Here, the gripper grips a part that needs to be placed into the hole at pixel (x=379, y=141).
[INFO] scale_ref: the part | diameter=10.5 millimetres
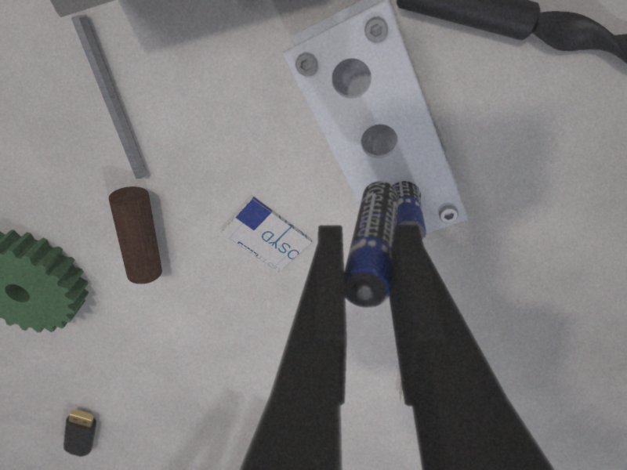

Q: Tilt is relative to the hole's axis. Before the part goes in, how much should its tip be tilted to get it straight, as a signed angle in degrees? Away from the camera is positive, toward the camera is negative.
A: -4°
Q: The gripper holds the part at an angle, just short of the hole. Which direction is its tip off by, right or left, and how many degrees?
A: Right, 6 degrees
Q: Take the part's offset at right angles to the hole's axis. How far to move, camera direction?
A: 9 mm toward the camera.
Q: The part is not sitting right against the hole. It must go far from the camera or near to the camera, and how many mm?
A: Near to the camera, by 9 mm.
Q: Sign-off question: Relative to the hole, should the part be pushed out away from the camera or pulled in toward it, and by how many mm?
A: In toward the camera, 9 mm
